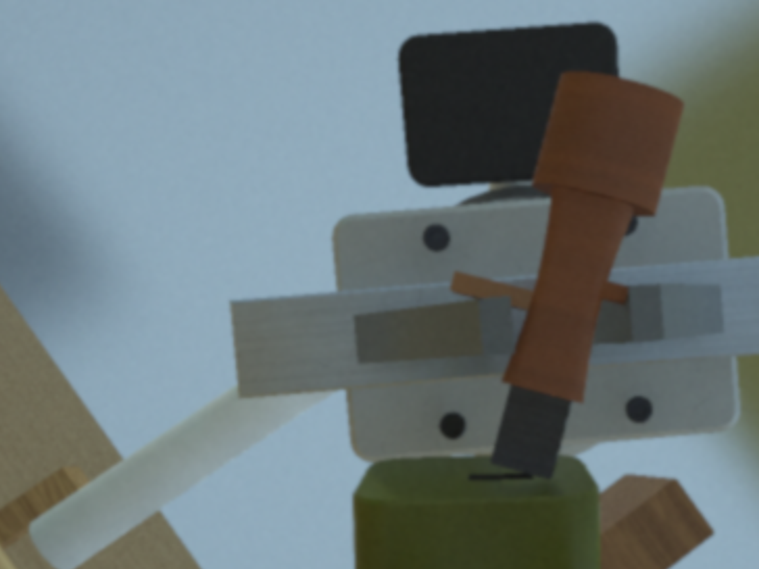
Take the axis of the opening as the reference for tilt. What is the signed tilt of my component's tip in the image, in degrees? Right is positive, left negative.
-16.0°

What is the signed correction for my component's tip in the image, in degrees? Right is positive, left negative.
16.0°

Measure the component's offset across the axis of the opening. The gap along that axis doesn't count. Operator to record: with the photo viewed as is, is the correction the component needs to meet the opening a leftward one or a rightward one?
Leftward

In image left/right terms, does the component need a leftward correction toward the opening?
Yes

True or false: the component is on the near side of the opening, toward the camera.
True

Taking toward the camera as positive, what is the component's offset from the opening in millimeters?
4.1 mm

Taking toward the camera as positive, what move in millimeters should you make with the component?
-4.1 mm

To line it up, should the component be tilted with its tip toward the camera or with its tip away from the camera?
Tilt it 7.1° with its tip away from the camera.

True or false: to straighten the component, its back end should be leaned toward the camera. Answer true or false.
true

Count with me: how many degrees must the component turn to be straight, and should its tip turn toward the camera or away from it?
7.1 degrees, away from the camera.
